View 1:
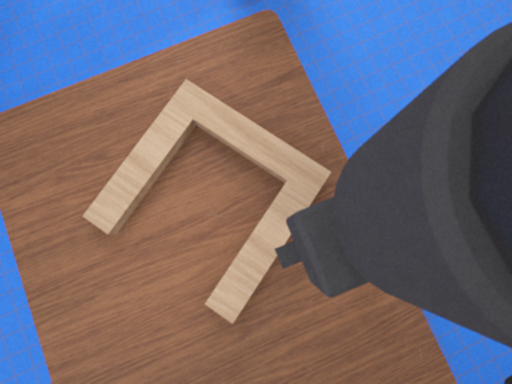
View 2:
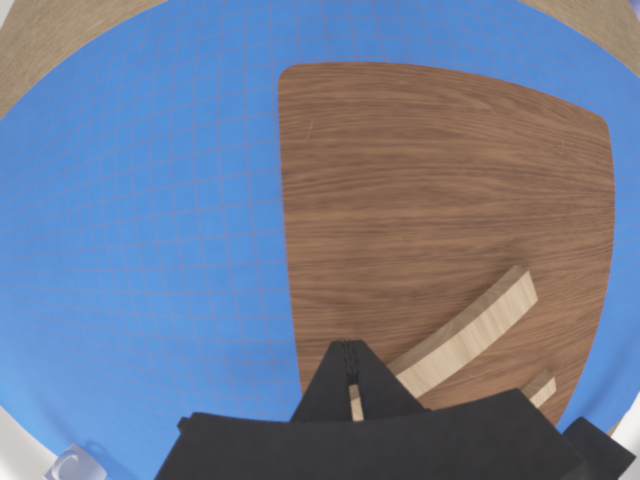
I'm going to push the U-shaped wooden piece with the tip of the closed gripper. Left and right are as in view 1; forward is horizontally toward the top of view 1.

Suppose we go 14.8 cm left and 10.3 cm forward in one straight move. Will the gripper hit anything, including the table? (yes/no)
yes
